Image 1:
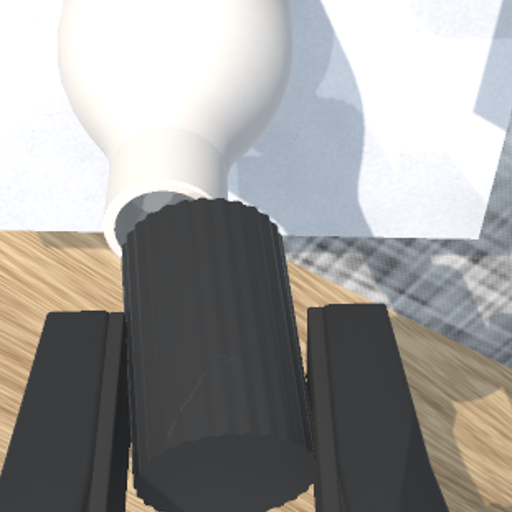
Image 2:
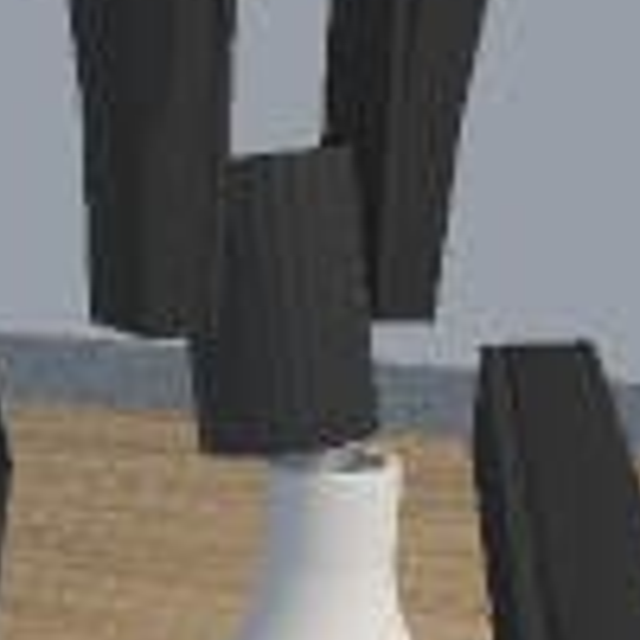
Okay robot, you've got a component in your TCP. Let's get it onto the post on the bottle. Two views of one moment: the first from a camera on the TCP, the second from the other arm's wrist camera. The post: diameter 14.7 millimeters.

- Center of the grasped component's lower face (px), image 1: (202, 252)
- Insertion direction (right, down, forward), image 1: [-0.01, -0.73, 0.68]
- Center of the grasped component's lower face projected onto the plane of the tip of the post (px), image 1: (202, 242)
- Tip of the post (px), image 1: (165, 231)
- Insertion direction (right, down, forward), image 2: [-0.05, 0.97, 0.22]
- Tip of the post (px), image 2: (332, 458)
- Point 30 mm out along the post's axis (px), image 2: (349, 175)

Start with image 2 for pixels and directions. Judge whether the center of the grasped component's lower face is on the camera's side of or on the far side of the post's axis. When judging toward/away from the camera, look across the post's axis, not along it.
Camera's side

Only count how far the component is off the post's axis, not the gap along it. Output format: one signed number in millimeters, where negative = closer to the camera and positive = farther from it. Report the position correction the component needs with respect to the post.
1.2

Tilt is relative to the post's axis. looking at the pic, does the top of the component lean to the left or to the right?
left

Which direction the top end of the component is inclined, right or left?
It is inclined to the left.
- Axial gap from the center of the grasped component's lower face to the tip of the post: 1.9 mm
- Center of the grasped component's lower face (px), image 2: (290, 440)
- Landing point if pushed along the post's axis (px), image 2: (289, 458)
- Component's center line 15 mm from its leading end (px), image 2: (274, 299)

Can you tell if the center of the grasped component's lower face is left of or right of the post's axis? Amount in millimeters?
4.5 mm left

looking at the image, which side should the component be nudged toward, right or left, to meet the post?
right
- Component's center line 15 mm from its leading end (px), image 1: (214, 358)
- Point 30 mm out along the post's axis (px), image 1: (154, 430)

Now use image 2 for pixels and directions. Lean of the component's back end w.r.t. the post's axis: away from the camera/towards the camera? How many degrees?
4 degrees away

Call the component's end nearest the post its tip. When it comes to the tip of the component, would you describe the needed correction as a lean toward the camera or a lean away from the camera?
Away
